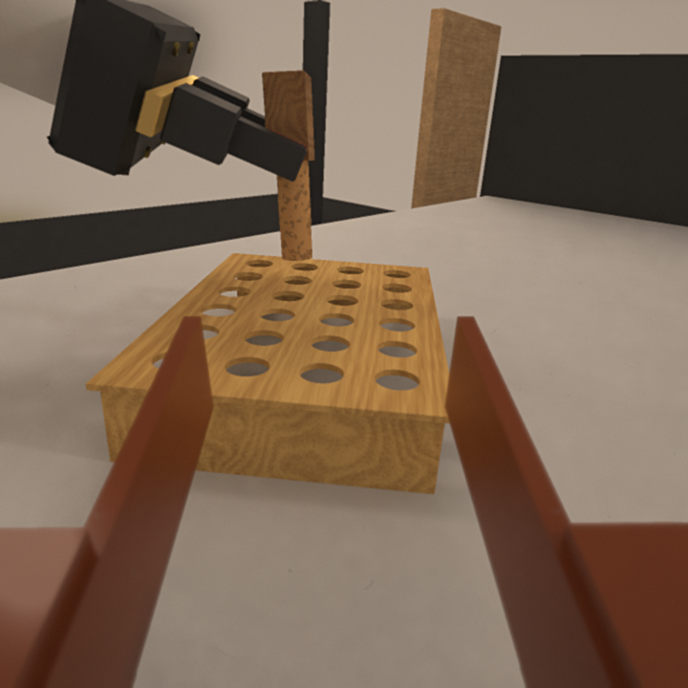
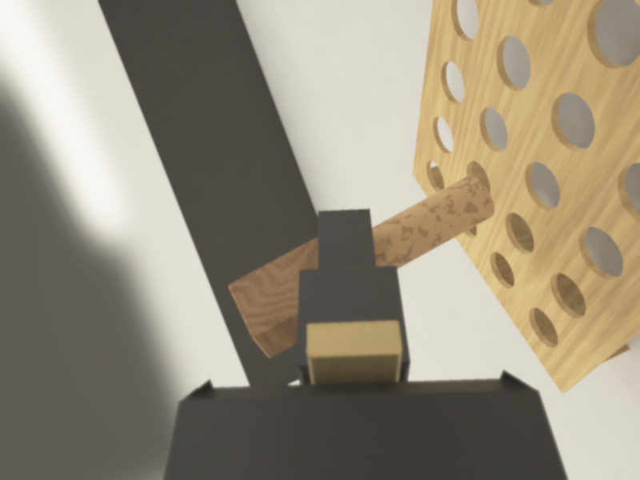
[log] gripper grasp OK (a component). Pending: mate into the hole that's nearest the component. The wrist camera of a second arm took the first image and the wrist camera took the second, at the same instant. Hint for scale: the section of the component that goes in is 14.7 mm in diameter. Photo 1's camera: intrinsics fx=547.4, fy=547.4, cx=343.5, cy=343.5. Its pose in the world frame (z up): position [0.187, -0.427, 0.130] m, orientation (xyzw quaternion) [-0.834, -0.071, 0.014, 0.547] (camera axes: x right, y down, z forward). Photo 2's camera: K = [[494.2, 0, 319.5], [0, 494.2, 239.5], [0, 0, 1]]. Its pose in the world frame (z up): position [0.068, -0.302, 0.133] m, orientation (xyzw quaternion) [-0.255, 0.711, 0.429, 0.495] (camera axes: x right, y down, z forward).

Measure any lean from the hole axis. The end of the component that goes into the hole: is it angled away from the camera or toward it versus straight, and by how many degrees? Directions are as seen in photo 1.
Toward the camera, 6°

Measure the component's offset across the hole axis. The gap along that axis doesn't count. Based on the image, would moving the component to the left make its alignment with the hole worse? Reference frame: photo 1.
No

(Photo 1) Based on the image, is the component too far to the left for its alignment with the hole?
No

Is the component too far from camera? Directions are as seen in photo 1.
No

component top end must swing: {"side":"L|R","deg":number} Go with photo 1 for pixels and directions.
{"side":"R","deg":4}
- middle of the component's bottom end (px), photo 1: x=297, y=258
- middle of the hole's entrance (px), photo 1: x=288, y=295
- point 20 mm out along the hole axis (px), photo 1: x=288, y=256
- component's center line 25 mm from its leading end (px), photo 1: x=294, y=204
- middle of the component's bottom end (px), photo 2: x=479, y=196
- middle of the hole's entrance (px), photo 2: x=541, y=186
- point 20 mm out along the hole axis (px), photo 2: x=485, y=208
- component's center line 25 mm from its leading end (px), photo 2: x=410, y=234
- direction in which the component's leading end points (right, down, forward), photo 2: [0.88, -0.47, 0.12]
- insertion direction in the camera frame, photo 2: [0.92, -0.36, 0.14]
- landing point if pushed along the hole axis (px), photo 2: x=533, y=174
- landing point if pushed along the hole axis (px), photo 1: x=296, y=297
